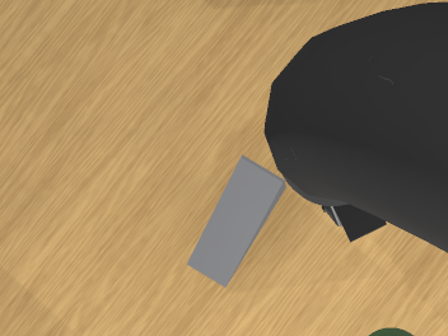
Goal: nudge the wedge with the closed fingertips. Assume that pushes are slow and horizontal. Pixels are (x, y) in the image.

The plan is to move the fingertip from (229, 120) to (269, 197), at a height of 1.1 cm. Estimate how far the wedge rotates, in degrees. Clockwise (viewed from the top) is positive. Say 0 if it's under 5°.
52
